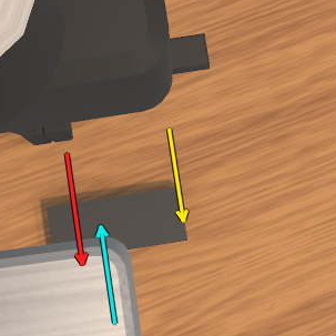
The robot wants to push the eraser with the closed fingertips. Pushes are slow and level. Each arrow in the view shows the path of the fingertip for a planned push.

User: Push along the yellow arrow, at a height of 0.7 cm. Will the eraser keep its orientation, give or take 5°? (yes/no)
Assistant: no
